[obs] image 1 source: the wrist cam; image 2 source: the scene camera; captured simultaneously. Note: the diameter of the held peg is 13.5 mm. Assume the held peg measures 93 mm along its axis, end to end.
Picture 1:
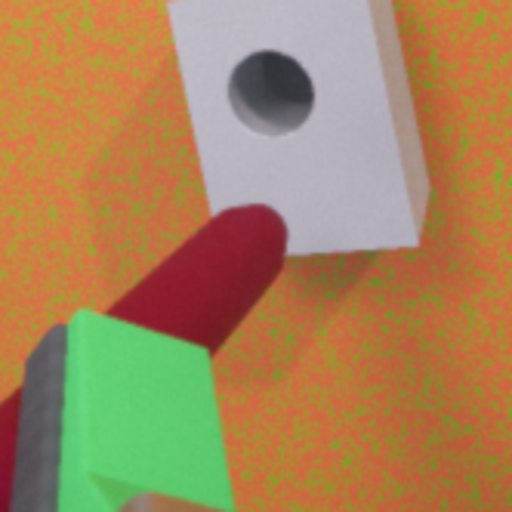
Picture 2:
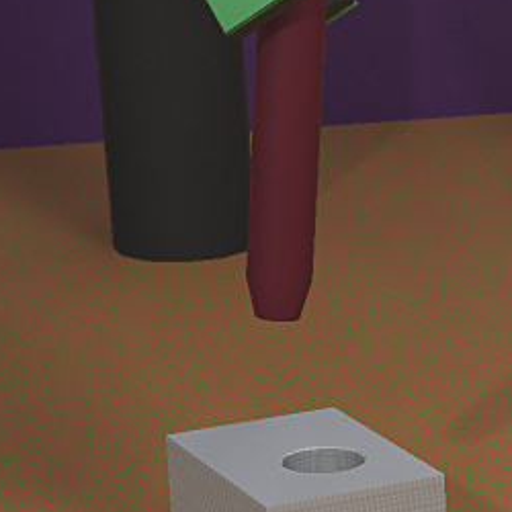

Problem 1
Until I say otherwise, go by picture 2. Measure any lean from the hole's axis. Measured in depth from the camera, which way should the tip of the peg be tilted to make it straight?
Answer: Away from the camera
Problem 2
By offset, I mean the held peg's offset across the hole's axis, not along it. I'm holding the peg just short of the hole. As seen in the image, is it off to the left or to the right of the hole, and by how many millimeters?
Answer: To the left, 7.8 mm
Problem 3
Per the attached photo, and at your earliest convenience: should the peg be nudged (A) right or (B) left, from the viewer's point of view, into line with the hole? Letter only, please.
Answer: A
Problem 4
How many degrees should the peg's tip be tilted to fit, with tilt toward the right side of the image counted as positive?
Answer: 6°
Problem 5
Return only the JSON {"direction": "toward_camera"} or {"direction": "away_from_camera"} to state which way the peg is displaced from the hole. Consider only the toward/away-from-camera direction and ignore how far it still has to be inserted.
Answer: {"direction": "away_from_camera"}
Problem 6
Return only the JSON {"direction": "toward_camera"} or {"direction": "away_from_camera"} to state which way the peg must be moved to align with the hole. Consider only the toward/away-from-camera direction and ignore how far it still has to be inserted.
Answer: {"direction": "toward_camera"}
